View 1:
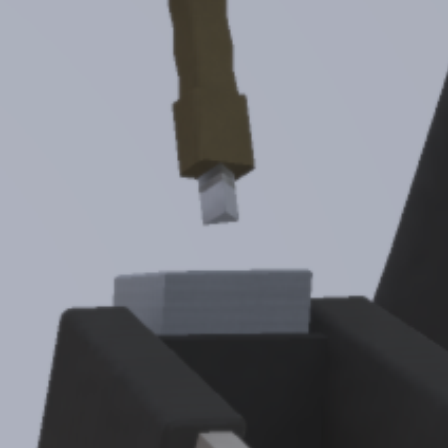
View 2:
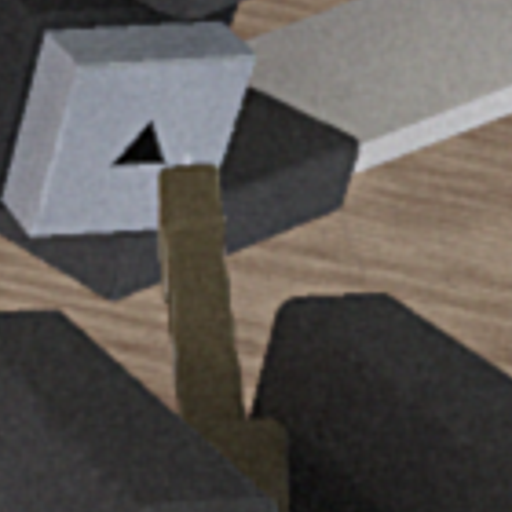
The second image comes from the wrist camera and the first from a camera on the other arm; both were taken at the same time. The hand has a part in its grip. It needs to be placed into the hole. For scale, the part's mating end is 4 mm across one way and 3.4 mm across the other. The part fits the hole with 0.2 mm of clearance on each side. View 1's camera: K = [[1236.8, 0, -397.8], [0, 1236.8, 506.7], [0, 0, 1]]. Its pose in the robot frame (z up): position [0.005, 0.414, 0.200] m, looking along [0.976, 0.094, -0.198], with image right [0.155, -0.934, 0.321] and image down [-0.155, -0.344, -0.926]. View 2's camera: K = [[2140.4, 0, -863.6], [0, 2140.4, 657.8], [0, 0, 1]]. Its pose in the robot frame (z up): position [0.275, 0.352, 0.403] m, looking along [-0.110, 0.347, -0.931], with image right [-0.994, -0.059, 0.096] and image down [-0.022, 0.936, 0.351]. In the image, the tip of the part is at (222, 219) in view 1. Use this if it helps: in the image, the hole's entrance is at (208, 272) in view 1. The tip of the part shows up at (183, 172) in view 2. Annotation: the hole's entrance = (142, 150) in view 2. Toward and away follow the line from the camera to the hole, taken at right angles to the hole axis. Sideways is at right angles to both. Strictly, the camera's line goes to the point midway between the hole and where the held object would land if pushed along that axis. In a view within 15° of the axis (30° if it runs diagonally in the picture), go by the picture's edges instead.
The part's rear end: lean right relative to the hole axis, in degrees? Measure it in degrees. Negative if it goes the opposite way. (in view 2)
-14
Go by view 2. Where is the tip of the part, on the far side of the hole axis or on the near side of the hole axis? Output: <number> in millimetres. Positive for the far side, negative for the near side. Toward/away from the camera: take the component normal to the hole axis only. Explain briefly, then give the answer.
View 2: tip at (183, 172), hole at (142, 150)
View 1: tip at (222, 219), hole at (208, 272)
Let g be the gap along the axis, d the offset away from view 2's camera, and s the offset to the right in view 2
s ≈ 1.2 mm
In view 2 it looks 3.7 mm out along the axis: 0.63 g + 0.78 d = 3.7
In view 1 it looks 6.2 mm out along the axis: 1.0 g + 0.02 d + 0.01 s = 6.2
Solving: g = 6.2 mm, d = -0.3 mm
So: -0.3
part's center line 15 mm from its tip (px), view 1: (209, 105)
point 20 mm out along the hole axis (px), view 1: (218, 99)
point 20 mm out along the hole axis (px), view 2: (247, 265)
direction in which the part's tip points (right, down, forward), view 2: [0.30, -0.62, 0.72]
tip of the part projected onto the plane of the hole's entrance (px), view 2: (152, 138)
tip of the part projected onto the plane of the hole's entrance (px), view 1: (219, 271)
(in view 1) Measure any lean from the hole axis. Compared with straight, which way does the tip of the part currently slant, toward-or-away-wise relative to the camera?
Toward the camera
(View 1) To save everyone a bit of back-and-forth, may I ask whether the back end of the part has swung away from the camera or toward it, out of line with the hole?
Away
